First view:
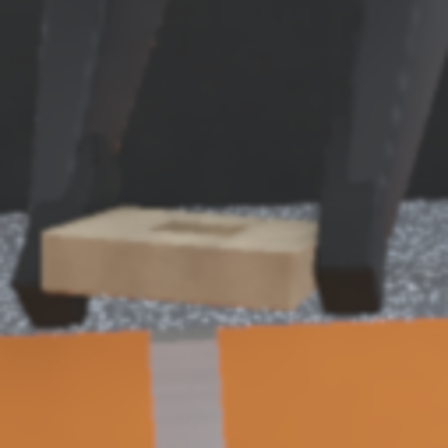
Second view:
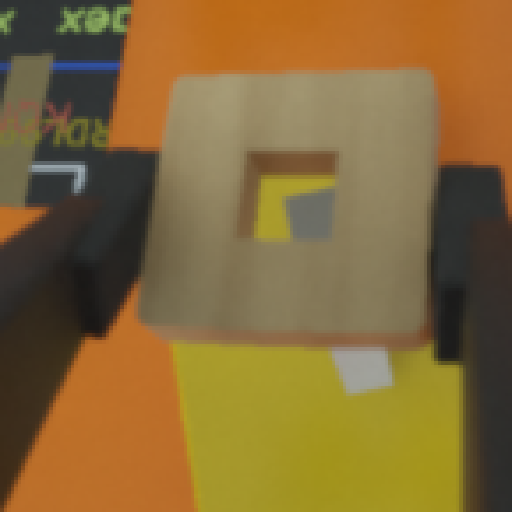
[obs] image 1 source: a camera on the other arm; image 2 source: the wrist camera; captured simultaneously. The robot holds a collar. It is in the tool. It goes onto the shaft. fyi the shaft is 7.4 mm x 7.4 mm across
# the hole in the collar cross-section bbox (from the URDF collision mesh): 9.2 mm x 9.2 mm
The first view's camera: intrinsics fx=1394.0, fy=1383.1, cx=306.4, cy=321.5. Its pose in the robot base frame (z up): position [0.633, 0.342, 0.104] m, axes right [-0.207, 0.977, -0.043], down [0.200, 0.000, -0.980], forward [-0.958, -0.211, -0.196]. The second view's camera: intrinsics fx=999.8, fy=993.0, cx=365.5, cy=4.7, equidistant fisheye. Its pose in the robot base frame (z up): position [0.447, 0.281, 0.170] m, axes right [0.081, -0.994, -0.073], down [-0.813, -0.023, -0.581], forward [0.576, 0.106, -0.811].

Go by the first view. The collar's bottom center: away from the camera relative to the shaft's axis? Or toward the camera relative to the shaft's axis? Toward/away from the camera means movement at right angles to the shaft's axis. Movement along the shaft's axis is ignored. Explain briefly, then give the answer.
The first view: bottom at (197, 282), shaft at (183, 334)
The second view: bottom at (301, 218), shaft at (323, 220)
Let g be the gap along the axis, d the offset away from the first view's camera, and s the offset to the right in the first view
s ≈ 2.0 mm
In the first view it looks 5.9 mm out along the axis: 0.98 g + 0.2 d = 5.9
In the second view it looks 0.8 mm out along the axis: 0.41 g - 0.91 d + 0.05 s = 0.8
Solving: g = 5.7 mm, d = 1.8 mm
Answer: Away
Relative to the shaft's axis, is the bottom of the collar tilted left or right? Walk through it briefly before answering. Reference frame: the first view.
Bottom at (197, 282)
10 mm back along its center line: (201, 193)
If it were straight, that would be at (192, 193)
The difference has a component of 8.4 px right
At about 9.06 px/mm, that's 8.4 / 9.06 = 0.9 mm
Its rear end leans asin(0.9 / 10) = 5° that way, so its bottom points left
Answer: Left
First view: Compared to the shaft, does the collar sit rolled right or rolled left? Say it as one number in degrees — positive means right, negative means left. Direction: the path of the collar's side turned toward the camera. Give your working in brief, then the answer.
Across its bottom, its midline runs from (82, 272) to (316, 291)
Matched to the shaft, that would run from (75, 277) to (318, 286)
So it's rolled about 16° left
Answer: -16
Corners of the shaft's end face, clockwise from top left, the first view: (150, 330), (216, 326), (217, 339), (149, 343)
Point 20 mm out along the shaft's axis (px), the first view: (172, 156)
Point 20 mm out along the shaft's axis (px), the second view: (298, 132)
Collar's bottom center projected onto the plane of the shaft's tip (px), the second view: (308, 239)
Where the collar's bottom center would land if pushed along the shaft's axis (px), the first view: (200, 330)
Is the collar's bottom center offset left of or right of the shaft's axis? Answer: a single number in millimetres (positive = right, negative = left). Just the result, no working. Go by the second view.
-2.1
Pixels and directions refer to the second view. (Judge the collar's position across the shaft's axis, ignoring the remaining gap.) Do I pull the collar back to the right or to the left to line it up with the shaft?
right
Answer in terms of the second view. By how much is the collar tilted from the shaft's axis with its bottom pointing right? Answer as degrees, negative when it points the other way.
5
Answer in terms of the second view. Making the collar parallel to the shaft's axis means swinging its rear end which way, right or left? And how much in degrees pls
5° right
